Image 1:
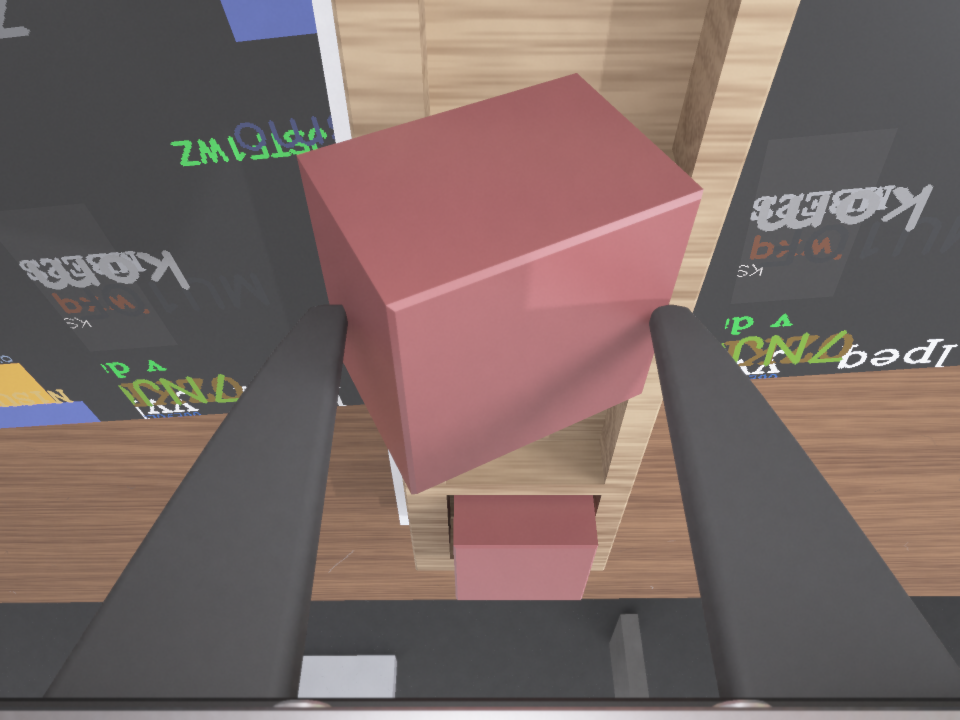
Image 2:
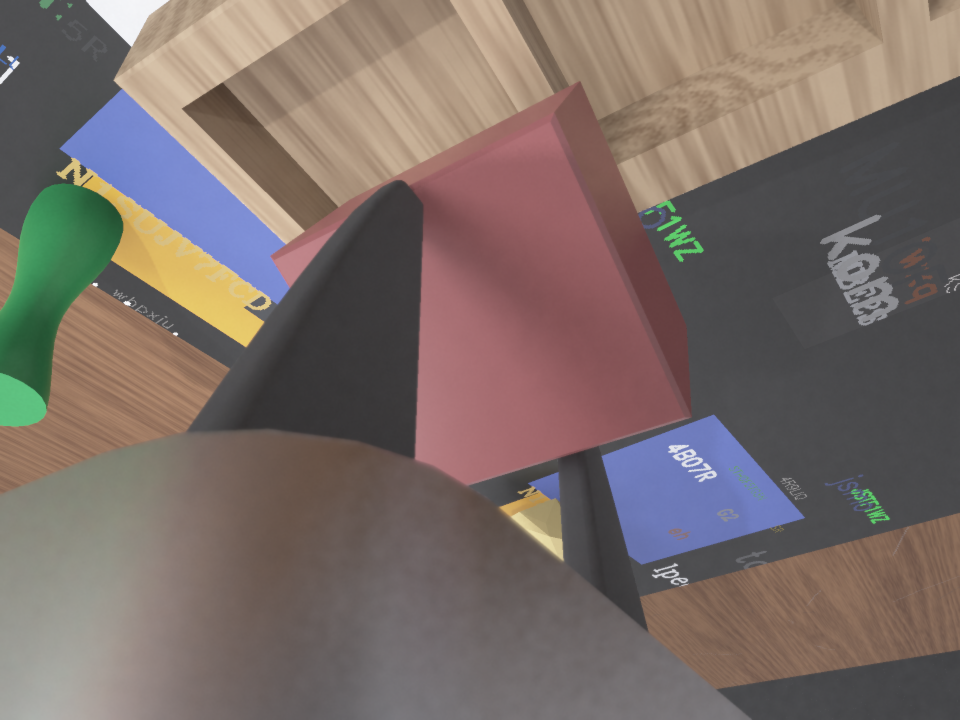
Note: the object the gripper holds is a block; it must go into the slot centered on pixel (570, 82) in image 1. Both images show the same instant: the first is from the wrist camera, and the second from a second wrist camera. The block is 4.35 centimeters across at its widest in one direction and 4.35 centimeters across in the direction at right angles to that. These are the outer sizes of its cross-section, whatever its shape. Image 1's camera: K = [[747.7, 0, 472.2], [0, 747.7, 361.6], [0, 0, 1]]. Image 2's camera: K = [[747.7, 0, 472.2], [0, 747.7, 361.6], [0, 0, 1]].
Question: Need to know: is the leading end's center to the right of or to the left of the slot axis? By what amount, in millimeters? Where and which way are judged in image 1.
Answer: Left, 21.3 mm
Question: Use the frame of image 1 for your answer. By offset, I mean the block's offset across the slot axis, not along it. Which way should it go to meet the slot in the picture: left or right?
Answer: Right
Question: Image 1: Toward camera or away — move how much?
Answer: 13.4 mm toward the camera.
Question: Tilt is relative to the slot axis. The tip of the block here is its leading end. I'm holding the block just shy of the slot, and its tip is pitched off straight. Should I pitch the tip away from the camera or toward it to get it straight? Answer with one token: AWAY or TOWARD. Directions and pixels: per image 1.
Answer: AWAY
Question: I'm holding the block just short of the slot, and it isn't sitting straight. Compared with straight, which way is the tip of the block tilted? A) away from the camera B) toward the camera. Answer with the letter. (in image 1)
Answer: B
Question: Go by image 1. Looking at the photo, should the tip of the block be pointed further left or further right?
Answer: It should be pointed further right.
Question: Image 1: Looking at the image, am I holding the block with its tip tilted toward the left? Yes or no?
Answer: Yes
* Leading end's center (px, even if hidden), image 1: [446, 226]
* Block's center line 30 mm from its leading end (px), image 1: [539, 353]
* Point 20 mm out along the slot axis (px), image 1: [581, 157]
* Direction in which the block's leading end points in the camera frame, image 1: [-0.46, -0.70, 0.55]
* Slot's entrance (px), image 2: [383, 150]
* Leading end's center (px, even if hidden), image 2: [516, 260]
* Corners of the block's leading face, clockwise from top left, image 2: [356, 200], [578, 86], [680, 322], [467, 398]
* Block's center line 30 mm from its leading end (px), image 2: [478, 332]
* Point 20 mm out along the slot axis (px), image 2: [374, 225]
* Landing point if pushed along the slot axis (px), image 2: [512, 194]
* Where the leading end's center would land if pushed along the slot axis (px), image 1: [448, 158]
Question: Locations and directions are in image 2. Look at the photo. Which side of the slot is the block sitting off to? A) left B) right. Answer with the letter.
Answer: B
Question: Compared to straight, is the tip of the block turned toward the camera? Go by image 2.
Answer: No
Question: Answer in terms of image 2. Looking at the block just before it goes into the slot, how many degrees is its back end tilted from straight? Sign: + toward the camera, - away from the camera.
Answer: +23°
